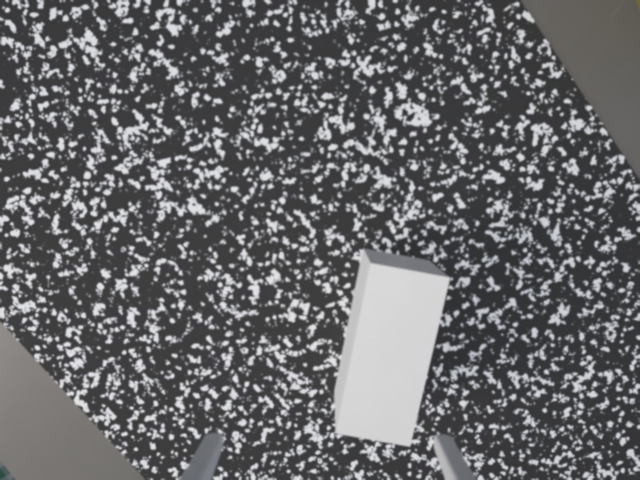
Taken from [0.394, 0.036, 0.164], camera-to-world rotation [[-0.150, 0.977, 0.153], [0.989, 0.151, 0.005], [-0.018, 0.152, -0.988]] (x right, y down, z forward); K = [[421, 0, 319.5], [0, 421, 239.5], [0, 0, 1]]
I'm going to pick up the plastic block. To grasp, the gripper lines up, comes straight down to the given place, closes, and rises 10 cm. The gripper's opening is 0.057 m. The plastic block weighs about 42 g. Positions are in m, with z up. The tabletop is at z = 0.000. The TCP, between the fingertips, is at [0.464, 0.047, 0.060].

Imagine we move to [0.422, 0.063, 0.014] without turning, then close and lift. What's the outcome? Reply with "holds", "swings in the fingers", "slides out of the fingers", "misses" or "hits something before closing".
holds
